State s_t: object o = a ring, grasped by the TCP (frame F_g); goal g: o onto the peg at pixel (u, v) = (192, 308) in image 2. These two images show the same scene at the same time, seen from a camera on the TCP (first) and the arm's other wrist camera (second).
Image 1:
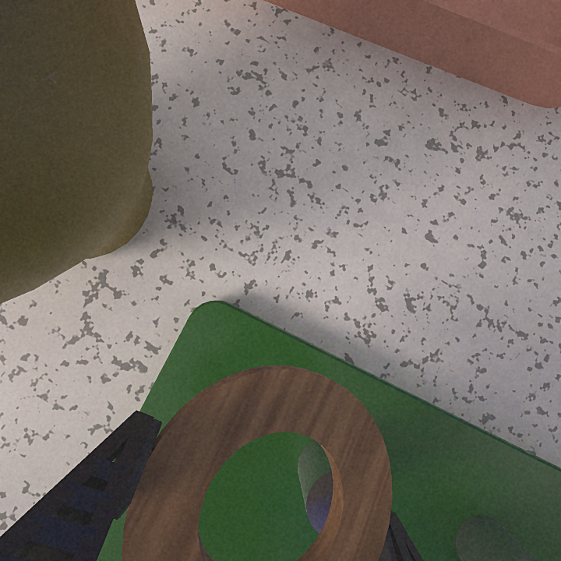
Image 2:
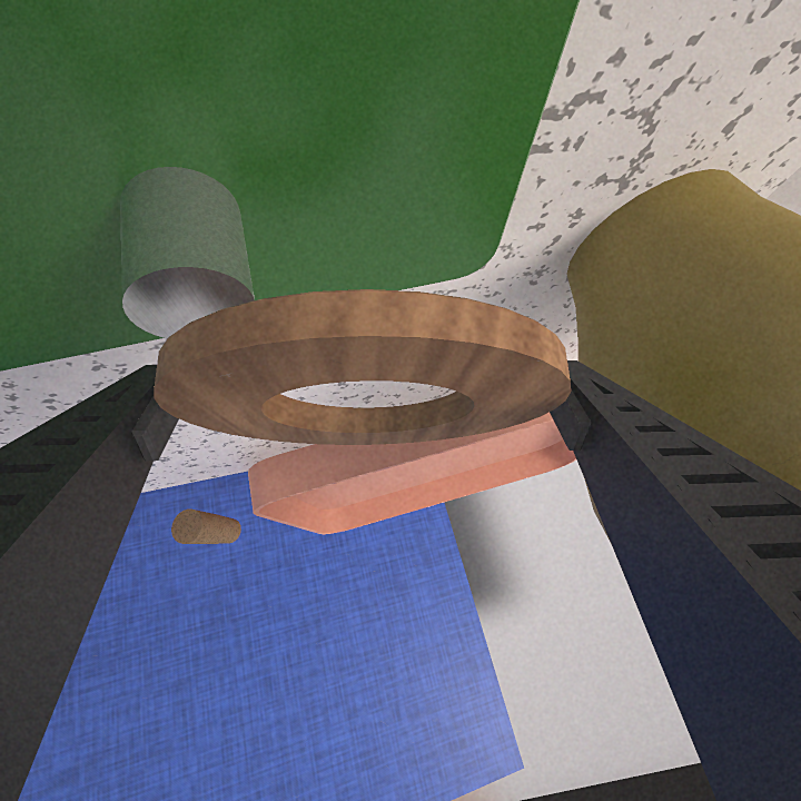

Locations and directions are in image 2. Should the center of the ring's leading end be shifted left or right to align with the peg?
Left
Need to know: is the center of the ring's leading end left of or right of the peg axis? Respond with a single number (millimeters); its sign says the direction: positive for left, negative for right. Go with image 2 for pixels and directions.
-21.6
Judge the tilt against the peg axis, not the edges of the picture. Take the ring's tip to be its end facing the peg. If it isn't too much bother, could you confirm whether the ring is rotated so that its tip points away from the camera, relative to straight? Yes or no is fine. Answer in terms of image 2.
No
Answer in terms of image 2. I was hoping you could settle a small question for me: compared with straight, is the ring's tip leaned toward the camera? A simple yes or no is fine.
Yes
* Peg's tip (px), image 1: (339, 504)
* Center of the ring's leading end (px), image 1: (269, 497)
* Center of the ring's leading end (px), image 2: (369, 382)
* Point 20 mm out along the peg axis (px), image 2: (206, 441)
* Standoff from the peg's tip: 15.8 mm
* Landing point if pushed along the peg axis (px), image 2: (345, 290)
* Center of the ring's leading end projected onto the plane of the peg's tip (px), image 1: (267, 456)
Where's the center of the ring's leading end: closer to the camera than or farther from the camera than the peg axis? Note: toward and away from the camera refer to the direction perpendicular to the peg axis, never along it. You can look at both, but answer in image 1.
Closer
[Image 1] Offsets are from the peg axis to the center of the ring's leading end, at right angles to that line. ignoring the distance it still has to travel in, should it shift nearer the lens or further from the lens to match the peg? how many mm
further from the lens, 15.9 mm
